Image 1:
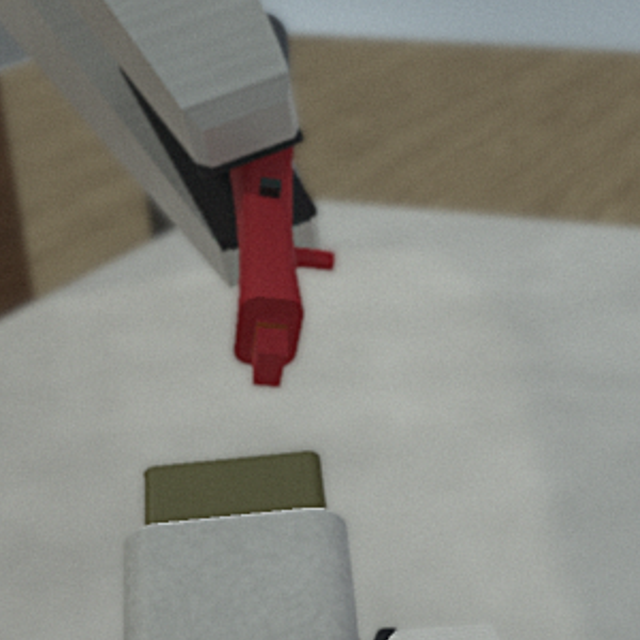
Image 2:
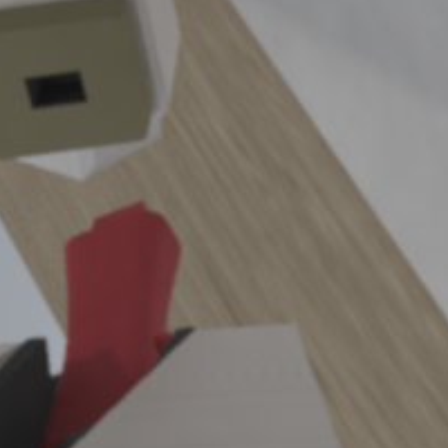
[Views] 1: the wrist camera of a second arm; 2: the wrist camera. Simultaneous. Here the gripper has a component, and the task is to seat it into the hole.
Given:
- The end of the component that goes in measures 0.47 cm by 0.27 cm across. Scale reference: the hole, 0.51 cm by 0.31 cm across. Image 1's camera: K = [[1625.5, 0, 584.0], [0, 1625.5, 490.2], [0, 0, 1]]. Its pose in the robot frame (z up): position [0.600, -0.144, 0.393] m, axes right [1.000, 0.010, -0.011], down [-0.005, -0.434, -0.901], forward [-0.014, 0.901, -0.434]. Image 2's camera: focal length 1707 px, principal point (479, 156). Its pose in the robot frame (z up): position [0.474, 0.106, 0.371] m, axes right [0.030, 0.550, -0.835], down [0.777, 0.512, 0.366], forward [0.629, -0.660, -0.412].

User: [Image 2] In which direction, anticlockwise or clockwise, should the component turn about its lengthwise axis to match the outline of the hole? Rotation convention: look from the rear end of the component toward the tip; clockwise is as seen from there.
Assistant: Clockwise
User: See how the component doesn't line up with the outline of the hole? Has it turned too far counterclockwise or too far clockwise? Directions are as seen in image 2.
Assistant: counterclockwise
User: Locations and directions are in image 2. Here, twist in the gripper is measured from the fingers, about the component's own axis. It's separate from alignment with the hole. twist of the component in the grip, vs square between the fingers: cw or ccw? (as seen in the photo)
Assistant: ccw
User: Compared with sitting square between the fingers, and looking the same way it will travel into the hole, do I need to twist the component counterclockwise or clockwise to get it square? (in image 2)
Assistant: clockwise
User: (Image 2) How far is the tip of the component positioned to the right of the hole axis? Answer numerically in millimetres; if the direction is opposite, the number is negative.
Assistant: 8.7
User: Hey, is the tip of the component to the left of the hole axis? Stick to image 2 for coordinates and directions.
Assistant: No
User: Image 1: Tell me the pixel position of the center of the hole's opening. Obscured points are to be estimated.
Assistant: (243, 516)
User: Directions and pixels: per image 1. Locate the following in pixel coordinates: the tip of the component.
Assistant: (269, 371)
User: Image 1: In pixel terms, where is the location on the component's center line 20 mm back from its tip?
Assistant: (265, 227)
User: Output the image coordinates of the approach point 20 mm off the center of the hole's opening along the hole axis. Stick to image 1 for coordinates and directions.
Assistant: (232, 332)
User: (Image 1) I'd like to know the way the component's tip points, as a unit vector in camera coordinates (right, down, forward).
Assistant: [0.15, 0.77, -0.63]
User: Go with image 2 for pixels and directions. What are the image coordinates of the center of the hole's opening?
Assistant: (55, 90)
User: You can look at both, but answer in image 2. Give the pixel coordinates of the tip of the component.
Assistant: (125, 220)
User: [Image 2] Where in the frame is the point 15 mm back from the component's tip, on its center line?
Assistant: (117, 322)
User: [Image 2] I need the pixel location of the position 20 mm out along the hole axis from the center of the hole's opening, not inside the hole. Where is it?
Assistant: (25, 194)
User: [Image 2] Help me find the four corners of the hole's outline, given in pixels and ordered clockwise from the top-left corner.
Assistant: (25, 79), (78, 72), (86, 100), (33, 108)
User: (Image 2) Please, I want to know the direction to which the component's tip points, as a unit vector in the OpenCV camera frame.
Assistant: [-0.14, -0.50, 0.86]
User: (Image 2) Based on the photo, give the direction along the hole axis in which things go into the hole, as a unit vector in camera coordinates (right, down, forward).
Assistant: [-0.08, -0.48, 0.87]
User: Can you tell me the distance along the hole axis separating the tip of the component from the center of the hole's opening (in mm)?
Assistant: 22.5 mm
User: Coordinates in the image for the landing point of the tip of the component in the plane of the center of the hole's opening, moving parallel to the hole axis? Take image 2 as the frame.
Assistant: (148, 100)
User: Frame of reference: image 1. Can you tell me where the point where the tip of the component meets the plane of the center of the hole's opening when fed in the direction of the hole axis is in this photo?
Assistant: (284, 571)
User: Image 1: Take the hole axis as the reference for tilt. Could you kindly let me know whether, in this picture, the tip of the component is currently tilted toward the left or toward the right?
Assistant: The tip is tilted toward the left.
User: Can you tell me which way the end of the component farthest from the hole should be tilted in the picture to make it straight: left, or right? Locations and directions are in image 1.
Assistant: Left
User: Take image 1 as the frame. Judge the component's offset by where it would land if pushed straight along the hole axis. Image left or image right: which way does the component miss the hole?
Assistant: Image right
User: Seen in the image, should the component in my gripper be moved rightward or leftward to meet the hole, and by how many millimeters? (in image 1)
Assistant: Leftward, 3.0 mm
